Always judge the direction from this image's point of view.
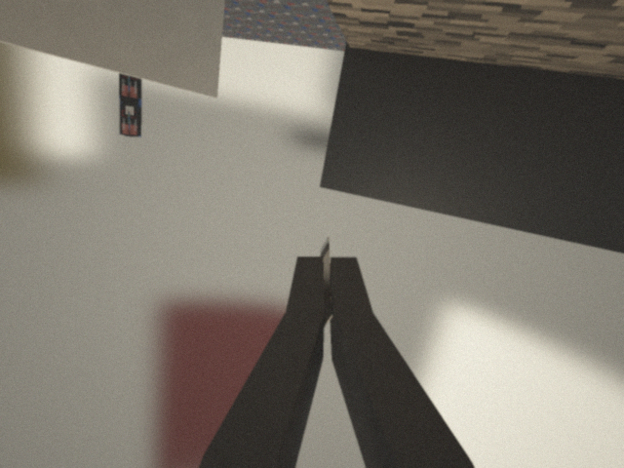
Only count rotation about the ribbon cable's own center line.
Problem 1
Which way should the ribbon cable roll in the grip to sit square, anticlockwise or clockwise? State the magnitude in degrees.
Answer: 25.0° anticlockwise
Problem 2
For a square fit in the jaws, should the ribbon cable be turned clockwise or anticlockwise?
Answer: Anticlockwise
